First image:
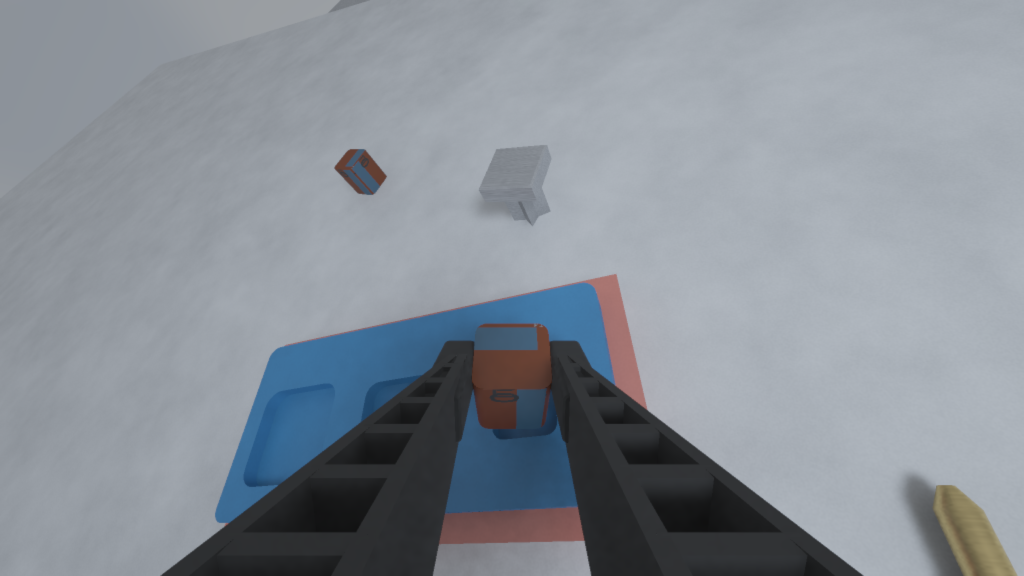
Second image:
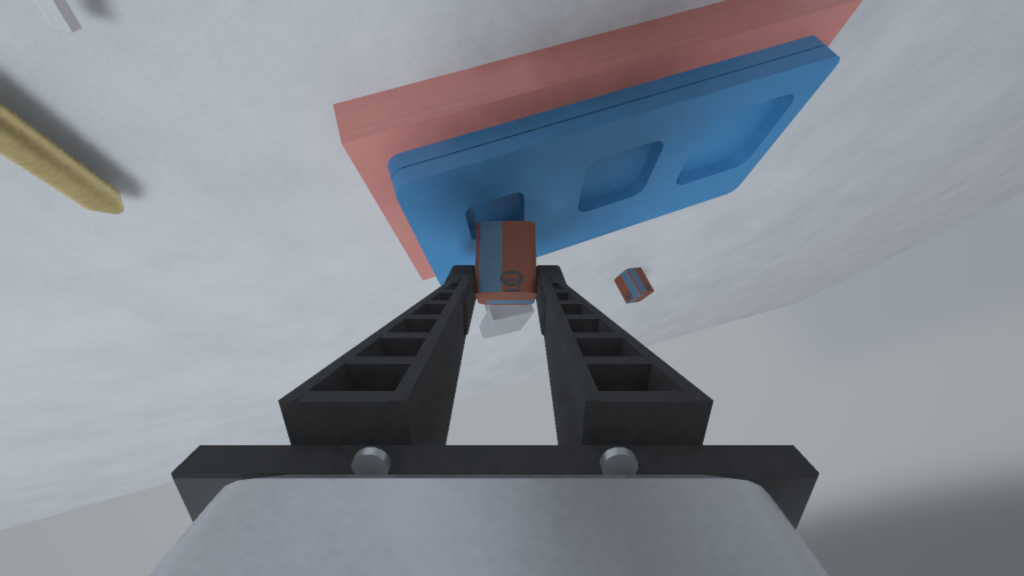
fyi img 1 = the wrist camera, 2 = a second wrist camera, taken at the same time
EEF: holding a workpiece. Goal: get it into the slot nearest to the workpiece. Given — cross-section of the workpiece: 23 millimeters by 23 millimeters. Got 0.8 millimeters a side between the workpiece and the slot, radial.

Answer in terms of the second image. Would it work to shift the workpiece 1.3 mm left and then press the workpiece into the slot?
Not yet. Swing the workpiece's rear end 21 degrees right and 7 degrees towards the camera, pivoting on its leading end. Then make that move, and push it straight in.
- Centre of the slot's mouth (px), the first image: (522, 402)
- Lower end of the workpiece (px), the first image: (512, 396)
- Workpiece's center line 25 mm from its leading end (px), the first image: (512, 358)
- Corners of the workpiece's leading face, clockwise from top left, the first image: (481, 368), (542, 368), (546, 429), (477, 429)
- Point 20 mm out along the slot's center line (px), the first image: (503, 386)
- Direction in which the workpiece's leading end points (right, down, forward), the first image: [0.00, 0.68, 0.73]
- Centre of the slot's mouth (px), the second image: (496, 217)
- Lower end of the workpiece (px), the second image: (506, 232)
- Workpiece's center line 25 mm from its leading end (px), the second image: (506, 292)
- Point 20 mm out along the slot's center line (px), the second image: (512, 257)
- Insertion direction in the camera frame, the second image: [-0.34, -0.85, 0.40]
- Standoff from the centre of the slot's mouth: 8.2 mm
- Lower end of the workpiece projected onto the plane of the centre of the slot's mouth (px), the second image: (499, 217)
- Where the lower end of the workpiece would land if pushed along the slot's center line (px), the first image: (519, 402)
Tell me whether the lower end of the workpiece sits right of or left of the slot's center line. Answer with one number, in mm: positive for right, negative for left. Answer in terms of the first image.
-1.3
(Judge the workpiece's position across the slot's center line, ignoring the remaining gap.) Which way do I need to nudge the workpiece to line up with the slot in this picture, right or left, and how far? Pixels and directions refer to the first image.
Right, 1.3 mm
